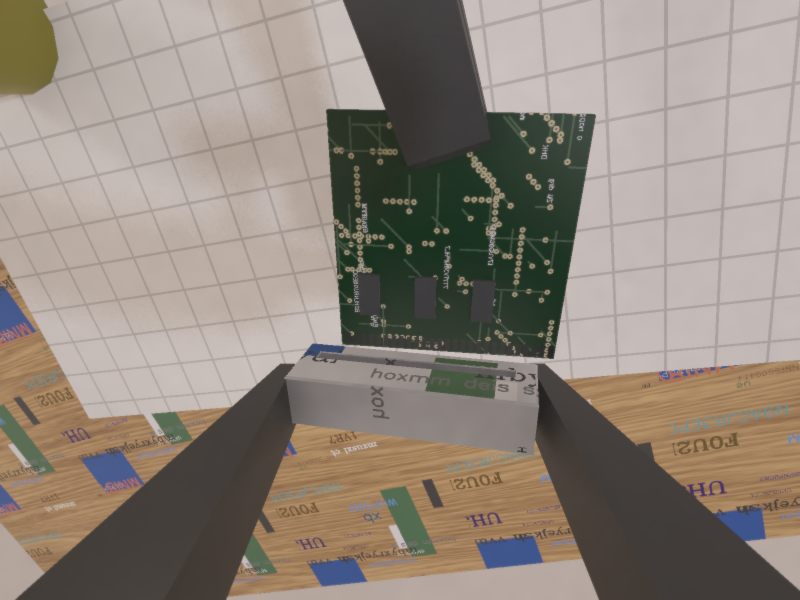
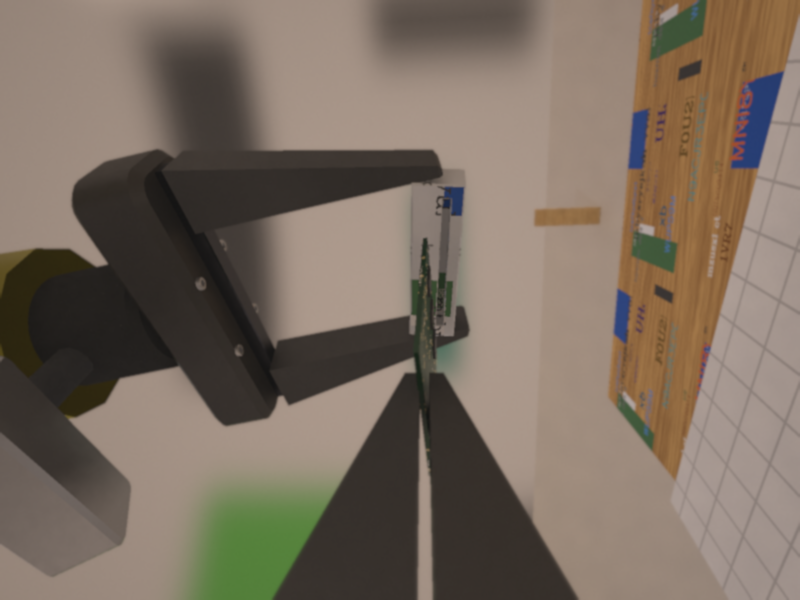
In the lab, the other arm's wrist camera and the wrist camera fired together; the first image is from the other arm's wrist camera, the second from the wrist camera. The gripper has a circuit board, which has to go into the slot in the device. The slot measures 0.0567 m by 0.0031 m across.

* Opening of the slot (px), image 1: [413, 363]
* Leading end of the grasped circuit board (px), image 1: [445, 350]
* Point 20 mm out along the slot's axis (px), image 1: [411, 299]
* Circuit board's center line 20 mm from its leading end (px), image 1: [449, 280]
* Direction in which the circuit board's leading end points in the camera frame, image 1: [-0.01, 0.89, 0.45]
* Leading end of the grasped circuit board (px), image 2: [430, 300]
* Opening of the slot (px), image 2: [442, 268]
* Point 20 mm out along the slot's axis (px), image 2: [442, 297]
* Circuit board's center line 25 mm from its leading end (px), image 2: [428, 344]
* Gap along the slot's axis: 8.0 mm
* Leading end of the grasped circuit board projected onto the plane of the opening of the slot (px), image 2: [431, 288]
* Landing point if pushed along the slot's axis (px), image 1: [445, 375]
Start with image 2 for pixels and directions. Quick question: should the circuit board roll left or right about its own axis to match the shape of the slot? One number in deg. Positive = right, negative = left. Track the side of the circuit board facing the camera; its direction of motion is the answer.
+6
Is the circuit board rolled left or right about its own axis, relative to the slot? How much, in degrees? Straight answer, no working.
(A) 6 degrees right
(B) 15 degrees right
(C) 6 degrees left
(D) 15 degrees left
C
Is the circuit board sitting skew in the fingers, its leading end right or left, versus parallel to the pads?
Right
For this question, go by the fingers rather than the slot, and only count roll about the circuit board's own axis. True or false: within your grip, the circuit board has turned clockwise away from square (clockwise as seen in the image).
False
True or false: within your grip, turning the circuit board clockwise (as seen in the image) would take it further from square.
False
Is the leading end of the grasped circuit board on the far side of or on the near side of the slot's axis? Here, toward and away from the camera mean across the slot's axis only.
Far side
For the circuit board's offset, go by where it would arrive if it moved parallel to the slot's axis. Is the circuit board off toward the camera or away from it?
away
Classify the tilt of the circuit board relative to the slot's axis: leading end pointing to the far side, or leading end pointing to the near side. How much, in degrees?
2 degrees to the near side
